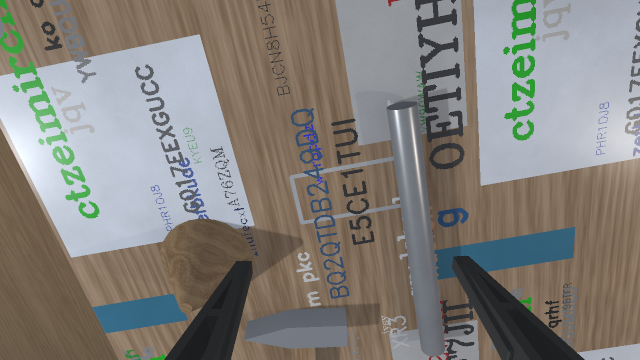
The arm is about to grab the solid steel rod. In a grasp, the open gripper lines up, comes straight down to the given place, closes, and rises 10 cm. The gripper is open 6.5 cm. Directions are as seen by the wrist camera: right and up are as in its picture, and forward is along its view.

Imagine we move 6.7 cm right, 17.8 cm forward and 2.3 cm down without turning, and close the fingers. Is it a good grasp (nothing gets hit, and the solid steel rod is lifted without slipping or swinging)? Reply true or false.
true

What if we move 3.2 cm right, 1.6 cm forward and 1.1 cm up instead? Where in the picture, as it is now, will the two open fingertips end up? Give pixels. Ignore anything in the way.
(347, 226) and (525, 222)

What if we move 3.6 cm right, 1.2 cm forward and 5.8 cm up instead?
(358, 96) and (542, 92)

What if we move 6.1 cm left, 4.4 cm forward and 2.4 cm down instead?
(130, 299) and (279, 296)

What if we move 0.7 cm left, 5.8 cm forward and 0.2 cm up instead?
(258, 234) and (395, 231)
